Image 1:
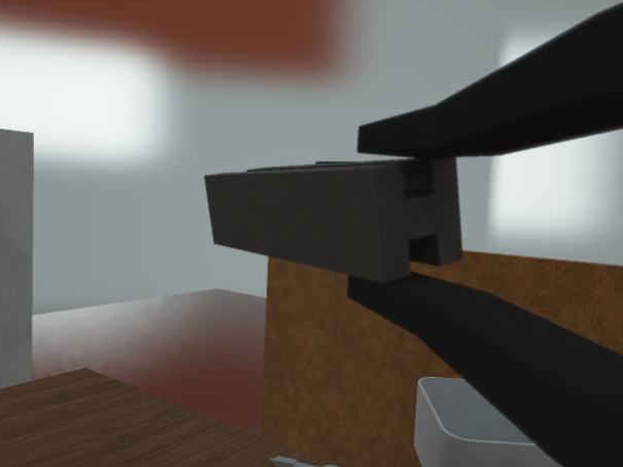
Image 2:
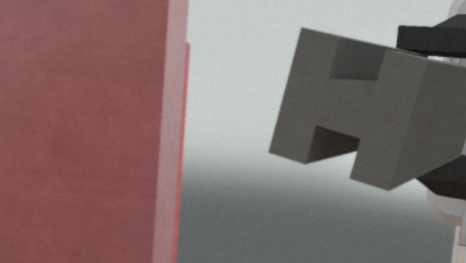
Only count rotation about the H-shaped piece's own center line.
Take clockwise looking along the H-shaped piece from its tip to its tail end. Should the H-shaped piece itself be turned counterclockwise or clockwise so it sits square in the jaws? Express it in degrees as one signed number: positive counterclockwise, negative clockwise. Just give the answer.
+11
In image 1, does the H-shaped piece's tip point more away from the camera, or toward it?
Away
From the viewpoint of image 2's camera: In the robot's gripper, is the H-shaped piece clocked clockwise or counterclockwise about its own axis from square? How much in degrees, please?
11° clockwise
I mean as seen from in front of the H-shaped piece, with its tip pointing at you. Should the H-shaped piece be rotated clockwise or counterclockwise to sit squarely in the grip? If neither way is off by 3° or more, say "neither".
Counterclockwise
